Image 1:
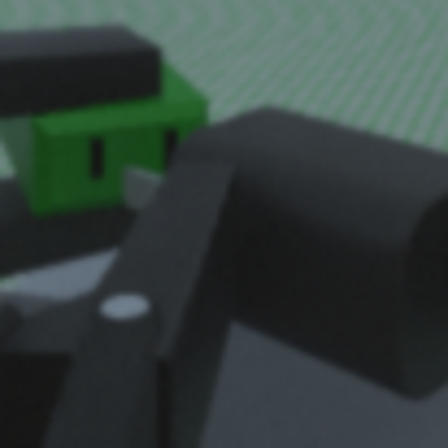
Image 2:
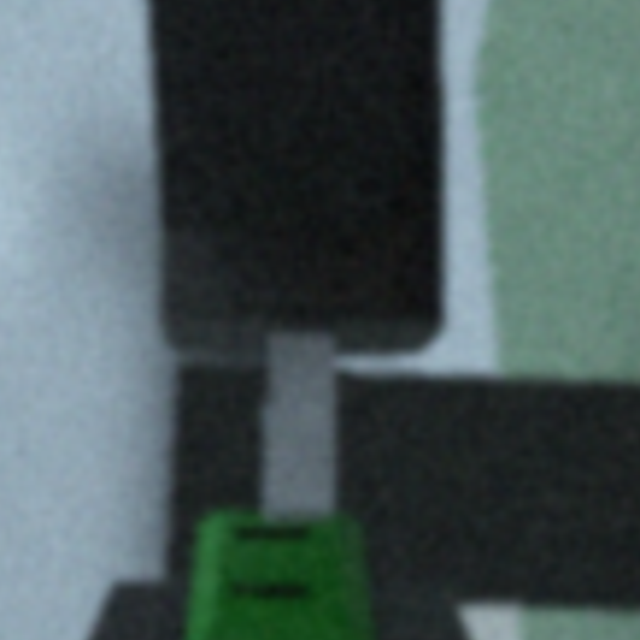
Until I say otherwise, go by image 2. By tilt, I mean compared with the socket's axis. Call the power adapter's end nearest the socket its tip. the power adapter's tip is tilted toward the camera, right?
yes
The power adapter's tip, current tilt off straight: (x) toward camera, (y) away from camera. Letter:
x
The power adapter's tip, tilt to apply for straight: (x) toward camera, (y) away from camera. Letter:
y
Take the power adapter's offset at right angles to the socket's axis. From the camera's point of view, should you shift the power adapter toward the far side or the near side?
The near side
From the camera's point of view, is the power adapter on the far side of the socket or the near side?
The far side
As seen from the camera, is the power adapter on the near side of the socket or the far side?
far
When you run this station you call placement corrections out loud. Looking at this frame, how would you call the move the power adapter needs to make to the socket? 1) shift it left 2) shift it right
1
